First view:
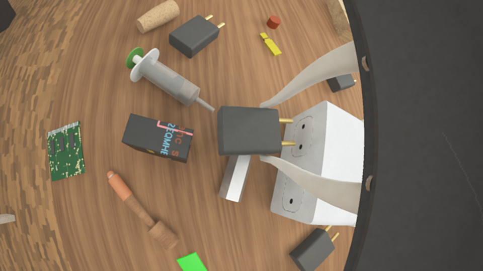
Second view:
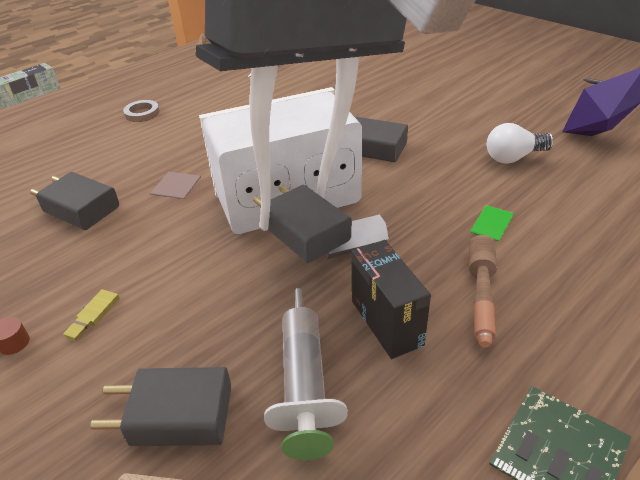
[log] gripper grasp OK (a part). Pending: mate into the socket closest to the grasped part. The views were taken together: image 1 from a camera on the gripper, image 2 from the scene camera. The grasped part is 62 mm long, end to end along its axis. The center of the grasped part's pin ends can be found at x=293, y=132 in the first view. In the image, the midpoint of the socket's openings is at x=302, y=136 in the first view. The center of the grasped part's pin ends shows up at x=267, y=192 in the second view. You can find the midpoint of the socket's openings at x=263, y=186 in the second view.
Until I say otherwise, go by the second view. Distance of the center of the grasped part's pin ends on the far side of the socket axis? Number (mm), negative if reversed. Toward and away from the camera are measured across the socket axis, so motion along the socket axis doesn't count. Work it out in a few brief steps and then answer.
The second view: leading end at x=267, y=192, socket at x=263, y=186
The first view: leading end at x=293, y=132, socket at x=302, y=136
Let g be the gap along the axis, d the offset away from the second view's camera, and s the offset to the right in the second view
s ≈ 0.6 mm
In the second view it looks 4.7 mm out along the axis: 0.59 g + 0.8 d = 4.7
In the first view it looks 8.1 mm out along the axis: 0.85 g + 0.4 d - 0.34 s = 8.1
Solving: g = 10.7 mm, d = -2.0 mm
Answer: -2.0
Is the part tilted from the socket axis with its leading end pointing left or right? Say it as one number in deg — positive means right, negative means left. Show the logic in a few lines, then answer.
Leading end at x=267, y=192
50 mm back along its center line: x=316, y=230
If it were straight, that would be at x=293, y=239
The difference has a component of 25.3 px right
At about 1.75 px/mm, that's 25.3 / 1.75 = 14.5 mm
Its tail end leans asin(14.5 / 50) = 17° that way, so its leading end points left
Answer: -17
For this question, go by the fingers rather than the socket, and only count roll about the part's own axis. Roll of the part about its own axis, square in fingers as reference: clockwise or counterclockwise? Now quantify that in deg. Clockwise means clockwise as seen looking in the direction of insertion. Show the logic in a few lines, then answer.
Across its leading end, its midline runs from x=252, y=199 to x=282, y=185
Square in the fingers, that would run from x=252, y=196 to x=282, y=188
So it's rolled about 11° counterclockwise
Answer: Counterclockwise, 11°
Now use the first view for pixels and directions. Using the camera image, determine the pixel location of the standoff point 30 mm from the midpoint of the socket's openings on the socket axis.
x=272, y=125
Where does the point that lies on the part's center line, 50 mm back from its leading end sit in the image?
x=235, y=131
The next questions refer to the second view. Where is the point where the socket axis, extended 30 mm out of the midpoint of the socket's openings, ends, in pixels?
x=277, y=212
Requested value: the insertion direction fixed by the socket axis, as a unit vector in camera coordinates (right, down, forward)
[-0.36, -0.60, 0.72]
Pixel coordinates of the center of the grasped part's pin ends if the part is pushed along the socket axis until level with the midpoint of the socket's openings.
x=263, y=183
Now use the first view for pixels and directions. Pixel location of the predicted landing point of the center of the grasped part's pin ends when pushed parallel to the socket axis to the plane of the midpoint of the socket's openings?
x=303, y=136
